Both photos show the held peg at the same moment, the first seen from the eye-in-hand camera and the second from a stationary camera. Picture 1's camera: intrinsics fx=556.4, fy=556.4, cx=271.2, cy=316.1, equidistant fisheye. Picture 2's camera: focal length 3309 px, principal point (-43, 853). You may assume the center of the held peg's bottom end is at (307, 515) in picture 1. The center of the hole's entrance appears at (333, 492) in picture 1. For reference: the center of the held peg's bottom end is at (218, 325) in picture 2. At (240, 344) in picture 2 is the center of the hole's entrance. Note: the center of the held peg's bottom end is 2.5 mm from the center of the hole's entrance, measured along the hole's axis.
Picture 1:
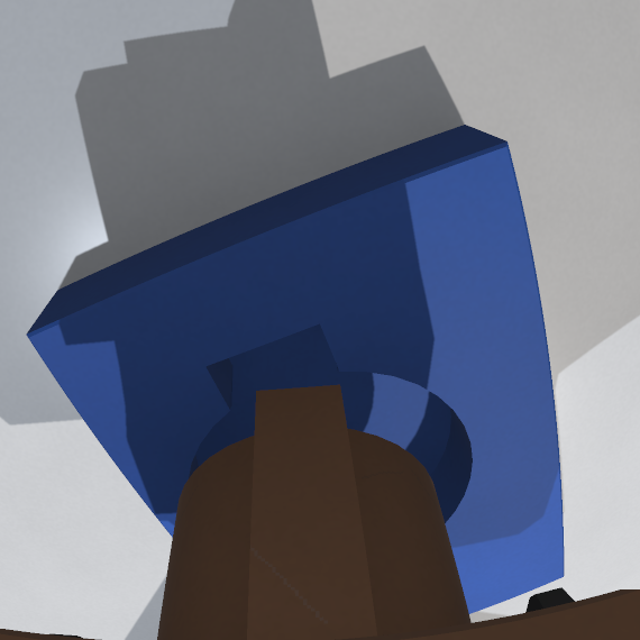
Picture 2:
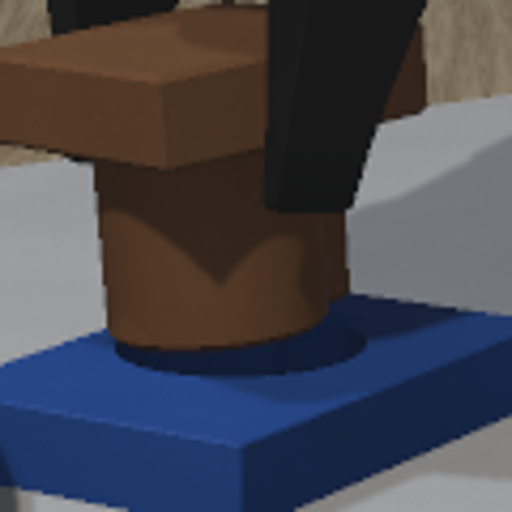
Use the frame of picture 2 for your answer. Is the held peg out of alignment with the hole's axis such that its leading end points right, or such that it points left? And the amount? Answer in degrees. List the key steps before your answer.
Leading end at (218, 325)
30 mm back along its center line: (203, 135)
If it were straight, that would be at (216, 134)
The difference has a component of 12.9 px left
At about 6.51 px/mm, that's 12.9 / 6.51 = 2.0 mm
Its tail end leans asin(2.0 / 30) = 4° that way, so its leading end points right
Answer: 4 degrees right

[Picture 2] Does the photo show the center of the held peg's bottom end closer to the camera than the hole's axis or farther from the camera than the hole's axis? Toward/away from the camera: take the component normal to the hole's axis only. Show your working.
Picture 2: leading end at (218, 325), hole at (240, 344)
Picture 1: leading end at (307, 515), hole at (333, 492)
Let g be the gap along the axis, d the offset away from picture 2's camera, and s the offset to the right in picture 2
s ≈ -3.5 mm
In picture 2 it looks 3.0 mm out along the axis: 0.97 g + 0.25 d = 3.0
In picture 1 it looks -4.0 mm across the axis (right is positive): -0.74 d + 0.68 s = -4.0
Solving: g = 2.5 mm, d = 2.2 mm
Answer: Farther

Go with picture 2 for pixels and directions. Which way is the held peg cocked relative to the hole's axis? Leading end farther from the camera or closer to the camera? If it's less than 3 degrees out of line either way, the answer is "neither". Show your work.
If it were straight, the held peg would be seen about 76° from end-on
It's seen about 76° from end-on
Its tail end leans 76 - 76 = 0°
Answer: neither

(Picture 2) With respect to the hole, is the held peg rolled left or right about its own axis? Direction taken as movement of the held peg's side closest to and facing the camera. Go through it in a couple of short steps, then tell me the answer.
Across its leading end, its midline runs from (119, 352) to (313, 300)
Matched to the hole, that would run from (145, 356) to (287, 297)
So it's rolled about 17° left
Answer: Left

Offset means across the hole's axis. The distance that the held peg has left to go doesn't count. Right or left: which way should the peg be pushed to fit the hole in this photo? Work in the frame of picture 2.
It should be pushed to the right.

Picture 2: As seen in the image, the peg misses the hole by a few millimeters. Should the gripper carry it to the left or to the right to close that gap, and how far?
To the right, 3.5 mm
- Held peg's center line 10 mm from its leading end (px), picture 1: (311, 576)
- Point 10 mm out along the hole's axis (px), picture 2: (240, 281)
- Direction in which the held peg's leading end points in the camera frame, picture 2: [0.11, 0.92, 0.38]
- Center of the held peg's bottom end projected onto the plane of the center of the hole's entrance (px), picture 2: (218, 341)
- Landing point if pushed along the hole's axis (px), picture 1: (306, 502)
